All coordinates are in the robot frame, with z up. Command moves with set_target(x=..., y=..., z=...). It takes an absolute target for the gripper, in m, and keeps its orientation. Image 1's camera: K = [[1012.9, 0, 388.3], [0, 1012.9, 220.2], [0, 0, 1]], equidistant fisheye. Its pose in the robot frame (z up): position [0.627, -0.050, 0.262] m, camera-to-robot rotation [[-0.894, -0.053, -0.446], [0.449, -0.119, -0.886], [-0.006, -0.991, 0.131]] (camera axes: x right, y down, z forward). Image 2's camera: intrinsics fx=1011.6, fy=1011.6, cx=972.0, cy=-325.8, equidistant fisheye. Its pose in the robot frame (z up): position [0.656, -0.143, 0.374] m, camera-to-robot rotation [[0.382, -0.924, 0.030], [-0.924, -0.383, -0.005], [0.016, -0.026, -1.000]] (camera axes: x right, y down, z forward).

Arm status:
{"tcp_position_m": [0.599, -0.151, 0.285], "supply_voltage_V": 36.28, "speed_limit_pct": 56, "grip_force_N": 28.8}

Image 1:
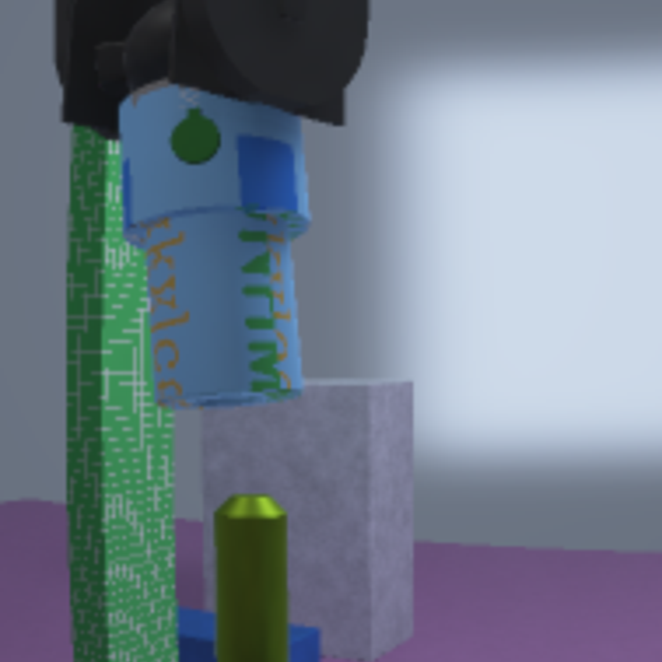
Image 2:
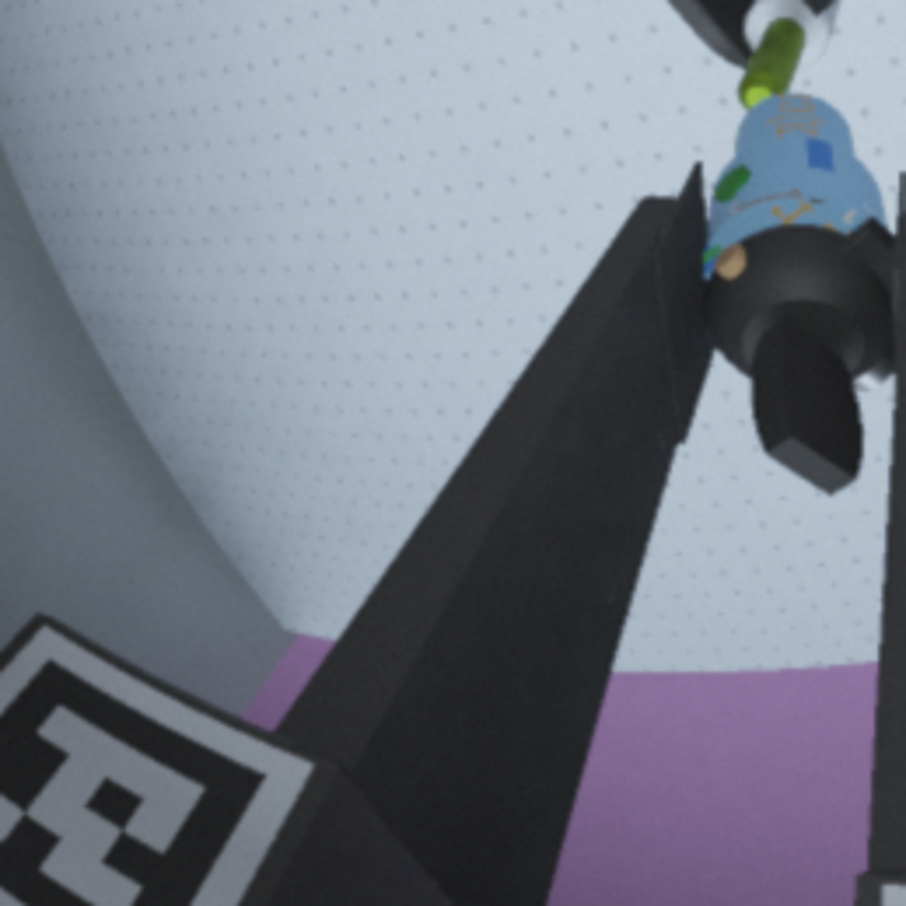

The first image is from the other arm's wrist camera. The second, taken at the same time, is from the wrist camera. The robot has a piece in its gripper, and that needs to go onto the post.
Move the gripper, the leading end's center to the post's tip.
set_target(x=0.599, y=-0.145, z=0.276)
